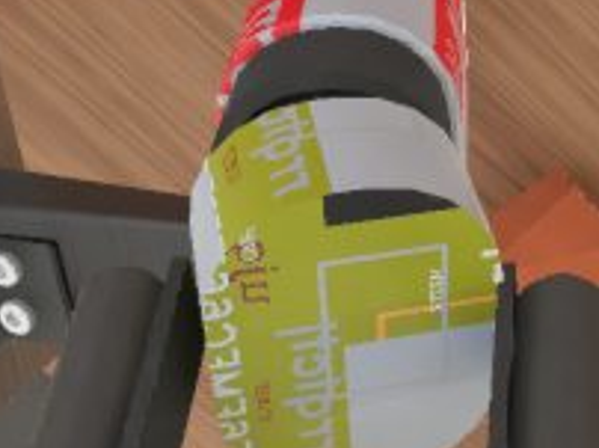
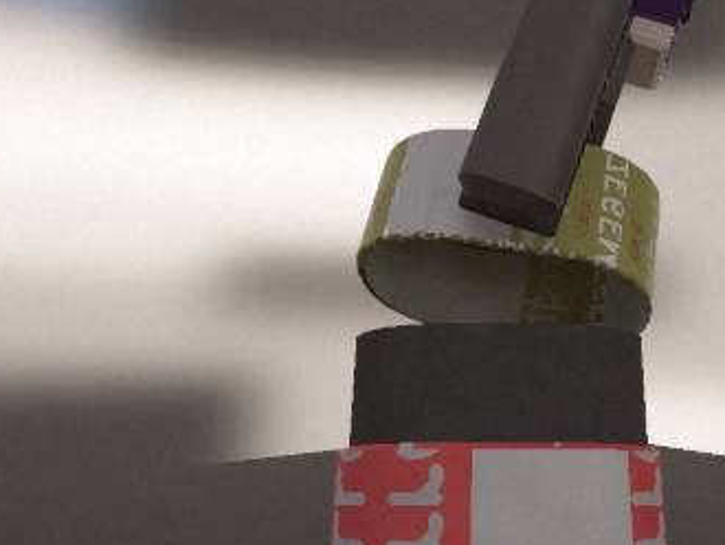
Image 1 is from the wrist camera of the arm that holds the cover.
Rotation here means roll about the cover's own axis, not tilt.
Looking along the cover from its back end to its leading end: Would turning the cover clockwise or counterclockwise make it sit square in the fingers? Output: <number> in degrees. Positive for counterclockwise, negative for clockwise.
2

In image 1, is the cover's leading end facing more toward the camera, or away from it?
Away

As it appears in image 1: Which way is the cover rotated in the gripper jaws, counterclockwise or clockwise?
Clockwise
